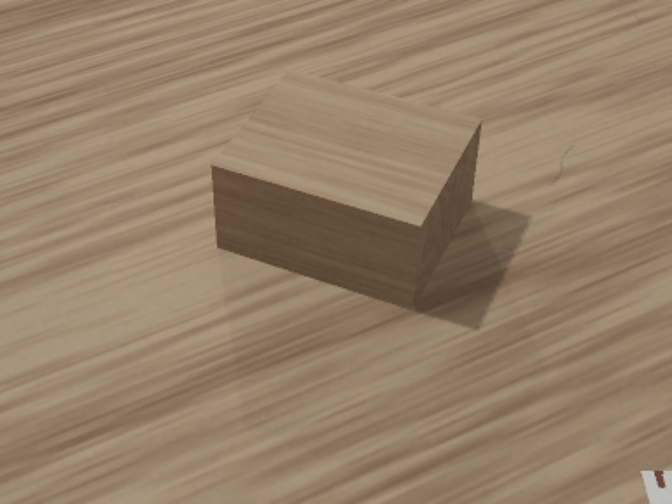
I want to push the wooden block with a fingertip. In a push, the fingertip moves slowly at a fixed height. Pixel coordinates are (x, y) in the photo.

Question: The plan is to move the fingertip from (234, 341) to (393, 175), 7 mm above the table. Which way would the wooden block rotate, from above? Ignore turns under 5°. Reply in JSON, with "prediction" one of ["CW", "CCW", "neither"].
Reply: {"prediction": "CCW"}
